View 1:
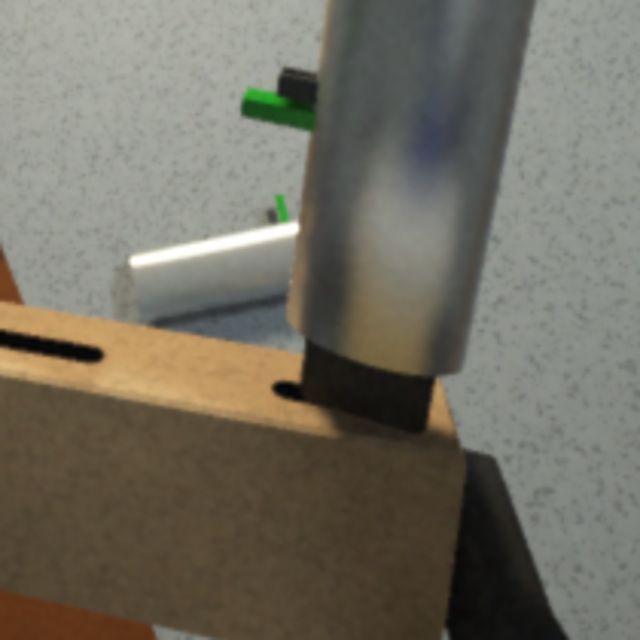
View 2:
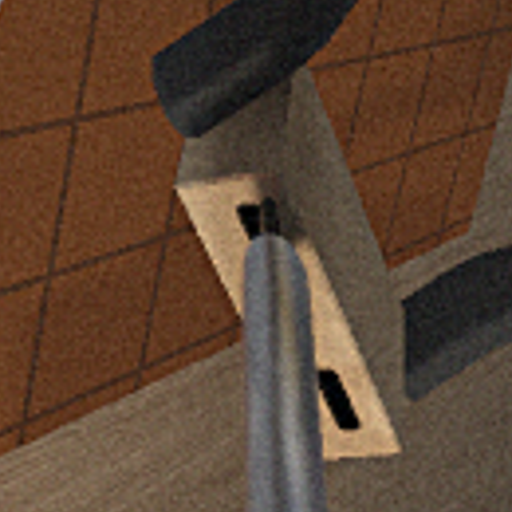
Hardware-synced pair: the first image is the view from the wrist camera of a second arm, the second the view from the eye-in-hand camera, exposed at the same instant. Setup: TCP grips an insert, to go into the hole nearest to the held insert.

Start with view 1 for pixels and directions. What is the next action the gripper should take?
Swing the insert's back end 9° away from the camera, pivoting on its tip. Twist it 10° counterclockwise, as seen from its back end. Move the insert 0.0021 m left and 0.0018 m away from the camera. Then push it straight in.
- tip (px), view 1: [360, 410]
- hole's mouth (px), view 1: [341, 400]
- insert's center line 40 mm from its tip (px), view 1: [415, 72]
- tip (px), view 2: [273, 233]
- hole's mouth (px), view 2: [264, 242]
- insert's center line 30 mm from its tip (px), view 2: [282, 428]
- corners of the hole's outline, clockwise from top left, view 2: [232, 204], [259, 200], [295, 278], [268, 281]
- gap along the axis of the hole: 0.0004 m
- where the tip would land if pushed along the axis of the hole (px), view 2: [274, 230]
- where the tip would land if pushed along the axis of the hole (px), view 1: [360, 414]
